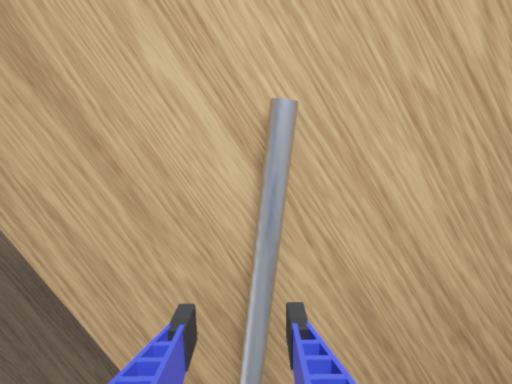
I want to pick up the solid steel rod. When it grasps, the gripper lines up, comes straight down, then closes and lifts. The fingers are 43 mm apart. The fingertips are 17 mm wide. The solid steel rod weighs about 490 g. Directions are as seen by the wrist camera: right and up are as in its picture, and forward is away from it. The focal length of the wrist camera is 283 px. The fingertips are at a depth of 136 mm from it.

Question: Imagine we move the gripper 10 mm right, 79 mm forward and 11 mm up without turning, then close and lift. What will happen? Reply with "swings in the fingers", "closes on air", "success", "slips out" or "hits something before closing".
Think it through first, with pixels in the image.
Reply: Open fingertips: [231, 259] and [287, 259]
Their height above the table: 6 mm
Way in: clear.
The fingers overlap it by 13 mm from their tips.
Width at the pads: 21 mm
Once gripped, the pads press on it about 5° from head-on.
Weight: about 490 g
Center of mass: [266, 253], 6 mm horizontally from the middle of where it's gripped
The pads can hold that.
Answer: success

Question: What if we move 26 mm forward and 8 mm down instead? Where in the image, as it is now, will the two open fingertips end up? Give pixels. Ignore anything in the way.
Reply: [206, 315] and [281, 314]

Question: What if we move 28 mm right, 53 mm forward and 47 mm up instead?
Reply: [255, 215] and [319, 214]

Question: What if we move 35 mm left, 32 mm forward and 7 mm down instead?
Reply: [149, 309] and [221, 308]

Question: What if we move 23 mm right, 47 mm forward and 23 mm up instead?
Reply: [247, 253] and [314, 251]

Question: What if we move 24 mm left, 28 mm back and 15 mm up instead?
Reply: [117, 316] and [229, 315]

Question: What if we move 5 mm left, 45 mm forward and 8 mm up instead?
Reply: [203, 276] and [270, 275]

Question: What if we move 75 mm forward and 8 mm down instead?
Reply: [217, 286] and [275, 285]

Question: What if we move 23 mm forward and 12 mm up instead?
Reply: [205, 281] and [281, 280]
